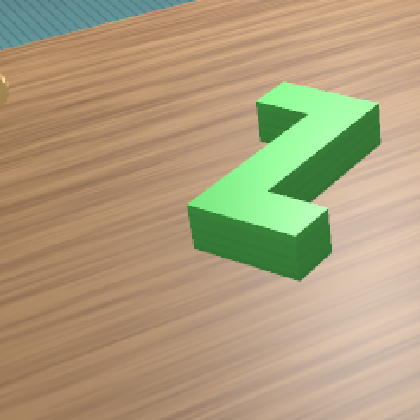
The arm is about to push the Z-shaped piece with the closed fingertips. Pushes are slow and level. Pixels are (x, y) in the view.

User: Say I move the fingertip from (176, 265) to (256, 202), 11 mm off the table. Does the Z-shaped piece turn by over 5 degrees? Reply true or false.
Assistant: false
